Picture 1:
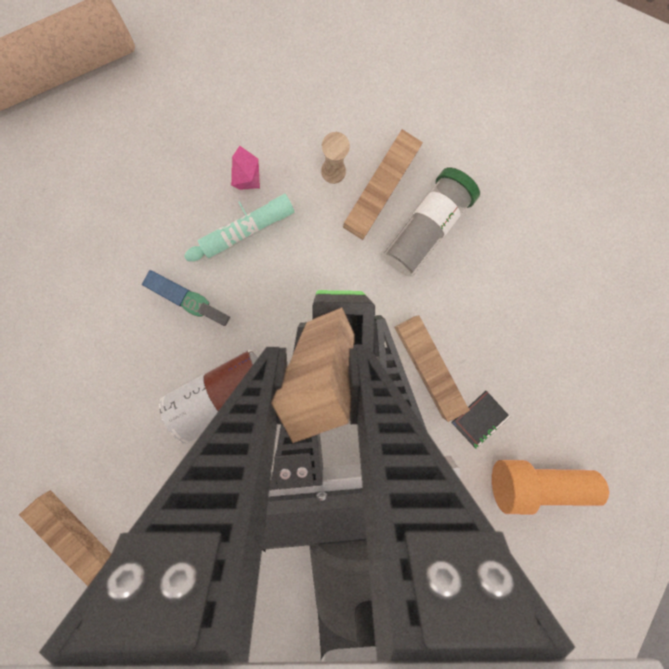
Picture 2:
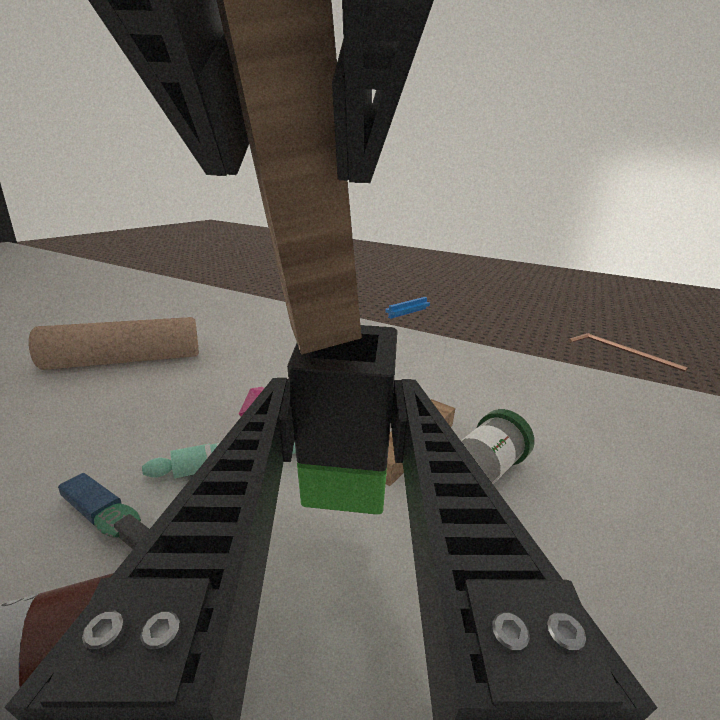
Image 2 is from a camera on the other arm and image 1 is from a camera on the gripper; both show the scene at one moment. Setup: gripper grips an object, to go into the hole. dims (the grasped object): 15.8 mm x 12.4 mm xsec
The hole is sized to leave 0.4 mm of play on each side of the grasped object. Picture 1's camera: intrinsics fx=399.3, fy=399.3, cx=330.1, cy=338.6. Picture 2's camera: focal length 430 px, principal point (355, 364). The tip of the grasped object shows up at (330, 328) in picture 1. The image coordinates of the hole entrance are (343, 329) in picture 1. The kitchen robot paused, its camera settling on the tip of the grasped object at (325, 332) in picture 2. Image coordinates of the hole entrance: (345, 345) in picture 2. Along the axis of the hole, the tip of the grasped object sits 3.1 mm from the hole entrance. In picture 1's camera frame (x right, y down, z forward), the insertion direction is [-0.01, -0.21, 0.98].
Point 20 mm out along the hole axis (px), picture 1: (345, 339)
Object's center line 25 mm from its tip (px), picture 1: (325, 350)
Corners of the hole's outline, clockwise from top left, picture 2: (319, 330), (378, 334), (375, 362), (309, 357)
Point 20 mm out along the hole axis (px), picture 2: (345, 274)
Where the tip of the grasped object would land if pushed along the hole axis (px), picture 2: (325, 342)
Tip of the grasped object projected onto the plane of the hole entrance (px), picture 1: (330, 326)
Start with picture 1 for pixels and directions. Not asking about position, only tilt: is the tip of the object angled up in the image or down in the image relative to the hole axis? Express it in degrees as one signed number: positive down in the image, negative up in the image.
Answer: -8
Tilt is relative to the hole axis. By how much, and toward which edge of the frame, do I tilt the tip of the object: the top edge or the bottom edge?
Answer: 8° toward the bottom edge
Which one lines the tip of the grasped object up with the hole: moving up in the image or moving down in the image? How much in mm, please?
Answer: 1.1 mm down
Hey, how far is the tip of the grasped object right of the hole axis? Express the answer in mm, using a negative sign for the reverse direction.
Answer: -5.5
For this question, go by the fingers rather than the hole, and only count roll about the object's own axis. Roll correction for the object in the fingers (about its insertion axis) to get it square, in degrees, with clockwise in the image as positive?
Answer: 24°
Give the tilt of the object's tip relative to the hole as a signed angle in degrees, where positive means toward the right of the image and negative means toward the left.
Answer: +5°
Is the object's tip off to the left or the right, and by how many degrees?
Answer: The right, 5°
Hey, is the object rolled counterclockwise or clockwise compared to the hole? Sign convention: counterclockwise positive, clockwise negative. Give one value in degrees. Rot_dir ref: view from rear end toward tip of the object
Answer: +25
